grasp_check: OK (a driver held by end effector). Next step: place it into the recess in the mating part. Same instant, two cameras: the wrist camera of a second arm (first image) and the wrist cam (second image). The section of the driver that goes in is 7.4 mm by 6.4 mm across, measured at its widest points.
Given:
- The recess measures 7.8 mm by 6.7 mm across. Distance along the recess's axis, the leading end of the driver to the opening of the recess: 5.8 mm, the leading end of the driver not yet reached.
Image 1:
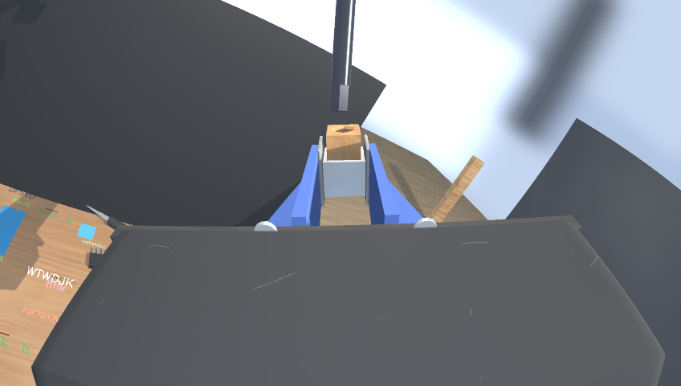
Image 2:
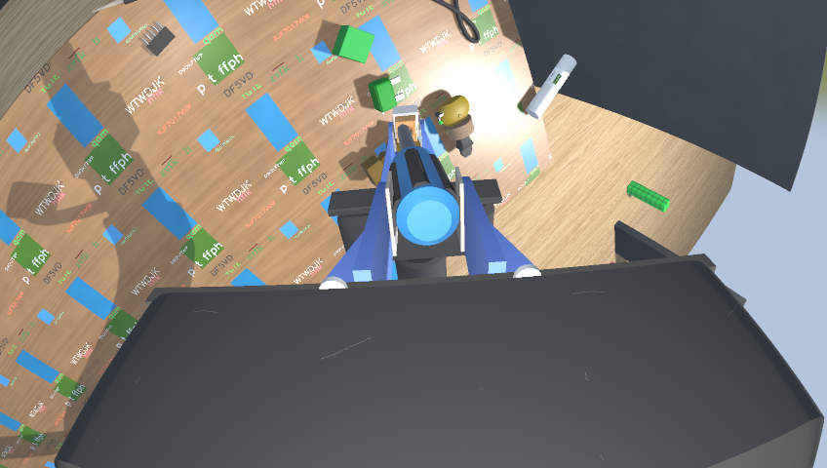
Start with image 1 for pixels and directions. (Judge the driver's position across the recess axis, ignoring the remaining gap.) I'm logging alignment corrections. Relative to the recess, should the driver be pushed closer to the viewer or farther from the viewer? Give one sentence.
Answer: It should be pushed closer to the viewer.
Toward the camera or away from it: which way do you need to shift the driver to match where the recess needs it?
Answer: Toward
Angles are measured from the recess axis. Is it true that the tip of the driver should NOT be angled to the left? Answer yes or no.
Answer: yes
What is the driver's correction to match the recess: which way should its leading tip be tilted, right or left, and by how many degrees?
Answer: Right, 5 degrees
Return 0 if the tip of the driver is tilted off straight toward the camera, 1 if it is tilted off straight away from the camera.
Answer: 0
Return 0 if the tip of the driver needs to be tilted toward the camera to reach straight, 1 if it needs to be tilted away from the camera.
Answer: 1
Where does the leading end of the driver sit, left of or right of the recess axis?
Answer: Left
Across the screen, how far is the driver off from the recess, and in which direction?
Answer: 1.5 mm to the left
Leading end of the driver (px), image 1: [338, 111]
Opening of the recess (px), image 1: [343, 128]
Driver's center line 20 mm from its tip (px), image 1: [342, 59]
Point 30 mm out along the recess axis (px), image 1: [341, 47]
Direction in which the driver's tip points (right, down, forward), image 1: [-0.06, 0.96, 0.28]
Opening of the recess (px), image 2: [406, 131]
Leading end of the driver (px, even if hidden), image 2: [402, 129]
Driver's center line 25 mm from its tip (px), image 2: [405, 139]
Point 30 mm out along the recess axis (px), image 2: [406, 154]
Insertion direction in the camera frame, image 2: [-0.01, -0.61, 0.79]
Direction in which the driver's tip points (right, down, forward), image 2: [-0.09, -0.45, 0.89]
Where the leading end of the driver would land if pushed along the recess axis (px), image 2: [403, 125]
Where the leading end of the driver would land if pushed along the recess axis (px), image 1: [339, 126]
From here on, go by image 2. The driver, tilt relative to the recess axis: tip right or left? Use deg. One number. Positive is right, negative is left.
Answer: -4
